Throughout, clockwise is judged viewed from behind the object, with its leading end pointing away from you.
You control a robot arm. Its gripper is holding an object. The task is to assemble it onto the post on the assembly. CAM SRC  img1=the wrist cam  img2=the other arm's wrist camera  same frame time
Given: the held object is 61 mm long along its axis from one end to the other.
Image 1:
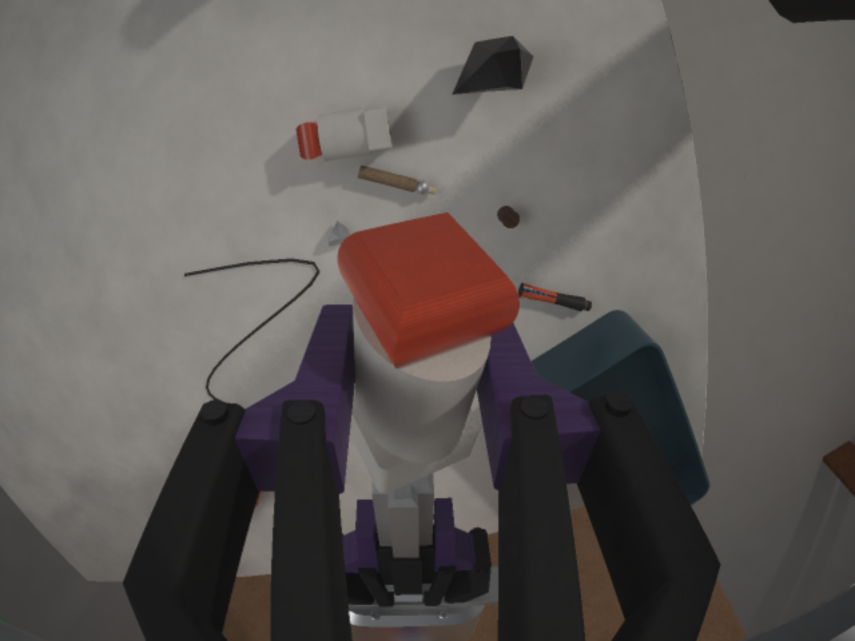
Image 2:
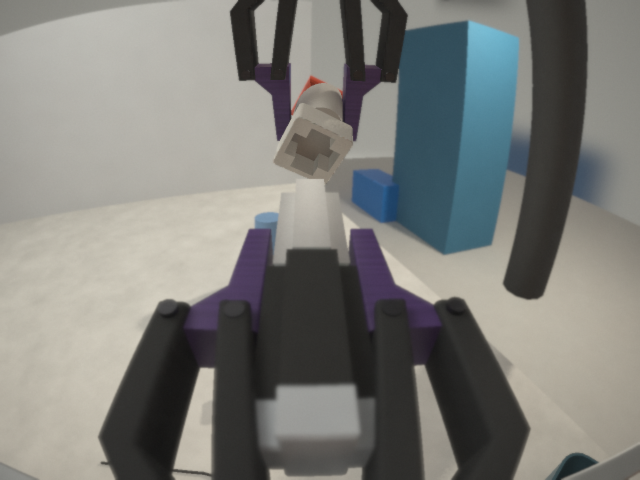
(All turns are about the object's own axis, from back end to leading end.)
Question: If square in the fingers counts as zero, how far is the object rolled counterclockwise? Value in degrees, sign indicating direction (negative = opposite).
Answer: +25.8
